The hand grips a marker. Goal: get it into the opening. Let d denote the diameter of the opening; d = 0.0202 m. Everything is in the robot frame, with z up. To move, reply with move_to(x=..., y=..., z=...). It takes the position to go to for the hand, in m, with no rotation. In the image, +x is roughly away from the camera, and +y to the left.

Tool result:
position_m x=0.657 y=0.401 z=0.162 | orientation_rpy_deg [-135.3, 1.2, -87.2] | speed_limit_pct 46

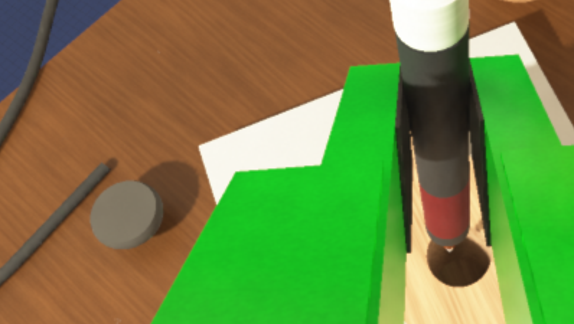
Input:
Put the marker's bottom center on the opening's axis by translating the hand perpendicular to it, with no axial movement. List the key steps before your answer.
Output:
Now at x=0.657 y=0.401 z=0.162
Move by x=0.000 y=-0.003 z=0.000
x: 0.657 + 0.000 = 0.657
y: 0.401 - 0.003 = 0.398
z: 0.162 + 0.000 = 0.162
Answer: move_to(x=0.657, y=0.398, z=0.162)

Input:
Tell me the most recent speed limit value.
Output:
46%
